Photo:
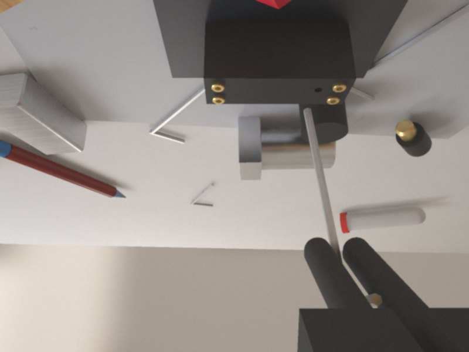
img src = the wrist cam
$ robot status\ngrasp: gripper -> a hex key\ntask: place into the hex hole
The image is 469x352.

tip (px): (307, 109)
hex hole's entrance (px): (318, 90)
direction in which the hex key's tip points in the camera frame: [-0.09, -0.92, 0.39]
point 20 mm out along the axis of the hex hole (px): (322, 133)
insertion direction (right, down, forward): [0.00, -0.94, 0.35]
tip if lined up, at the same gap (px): (320, 110)
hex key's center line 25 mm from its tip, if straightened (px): (311, 167)
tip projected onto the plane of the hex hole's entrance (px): (305, 88)
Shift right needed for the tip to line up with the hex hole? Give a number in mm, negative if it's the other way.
5.2
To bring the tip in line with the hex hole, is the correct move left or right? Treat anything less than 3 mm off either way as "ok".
right
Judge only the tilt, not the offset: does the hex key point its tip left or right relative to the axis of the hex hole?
left
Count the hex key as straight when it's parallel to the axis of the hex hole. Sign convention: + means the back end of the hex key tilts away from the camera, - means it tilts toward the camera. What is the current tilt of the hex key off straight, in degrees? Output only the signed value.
-2
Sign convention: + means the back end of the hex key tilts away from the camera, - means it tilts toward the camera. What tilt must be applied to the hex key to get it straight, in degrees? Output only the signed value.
+2
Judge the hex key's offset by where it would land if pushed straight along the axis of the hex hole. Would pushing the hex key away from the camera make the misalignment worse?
No
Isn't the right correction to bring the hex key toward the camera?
No
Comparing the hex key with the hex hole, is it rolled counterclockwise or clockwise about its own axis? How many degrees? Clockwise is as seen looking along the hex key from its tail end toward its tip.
Hard to tell from this view: somewhere between 20° clockwise and 37° counterclockwise. A closer look or another angle would help.
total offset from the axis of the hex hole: 5.7 mm
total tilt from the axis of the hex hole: 6°
